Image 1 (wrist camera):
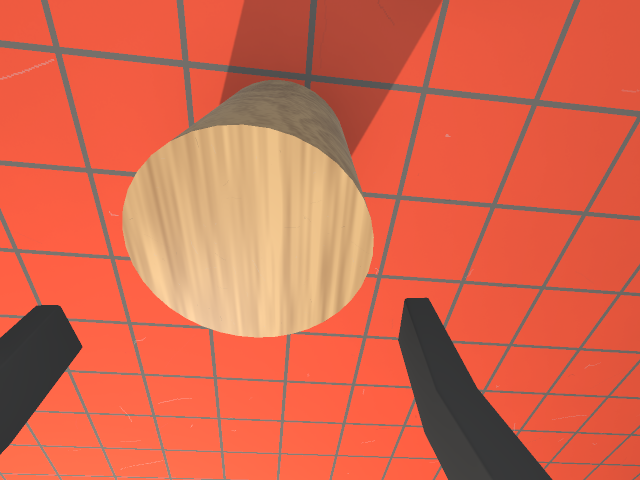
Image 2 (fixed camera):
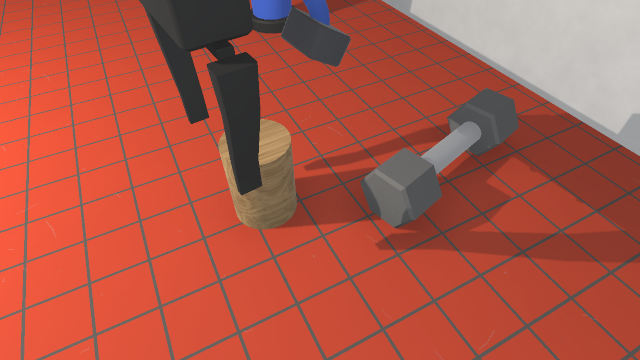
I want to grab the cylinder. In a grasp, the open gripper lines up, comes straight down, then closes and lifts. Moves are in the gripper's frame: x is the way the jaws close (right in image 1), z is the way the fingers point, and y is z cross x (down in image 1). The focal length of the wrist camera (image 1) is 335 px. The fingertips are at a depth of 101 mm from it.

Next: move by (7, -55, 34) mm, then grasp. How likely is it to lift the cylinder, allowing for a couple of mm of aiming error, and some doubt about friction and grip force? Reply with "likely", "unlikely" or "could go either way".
could go either way

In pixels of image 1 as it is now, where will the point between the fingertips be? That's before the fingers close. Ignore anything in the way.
(257, 110)

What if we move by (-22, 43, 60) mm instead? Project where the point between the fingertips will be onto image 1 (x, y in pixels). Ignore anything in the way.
(228, 301)

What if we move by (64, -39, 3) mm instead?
(475, 199)

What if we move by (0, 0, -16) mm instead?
(226, 368)

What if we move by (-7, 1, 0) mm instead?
(213, 326)

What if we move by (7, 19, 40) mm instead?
(277, 287)

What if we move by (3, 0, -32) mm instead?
(221, 431)

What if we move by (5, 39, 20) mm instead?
(272, 357)
